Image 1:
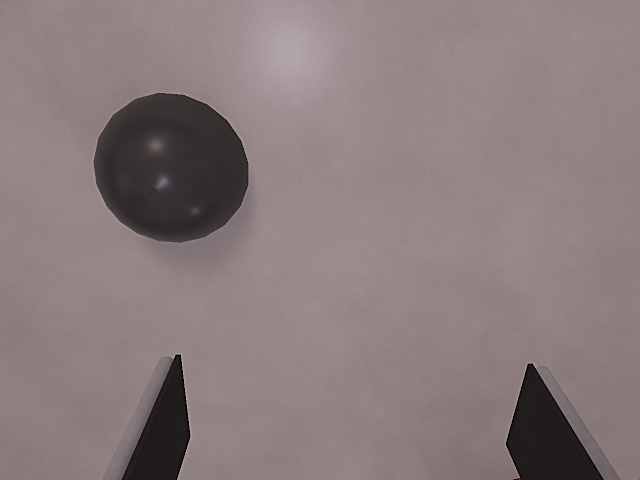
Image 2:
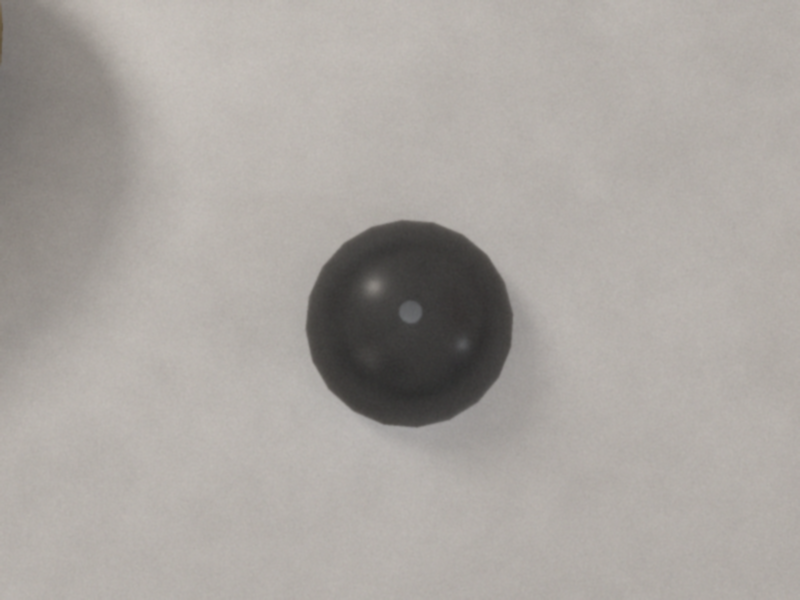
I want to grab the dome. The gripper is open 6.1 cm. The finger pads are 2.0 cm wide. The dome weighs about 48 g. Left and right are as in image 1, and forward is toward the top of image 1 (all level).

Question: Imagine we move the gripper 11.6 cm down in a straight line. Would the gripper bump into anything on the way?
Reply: No
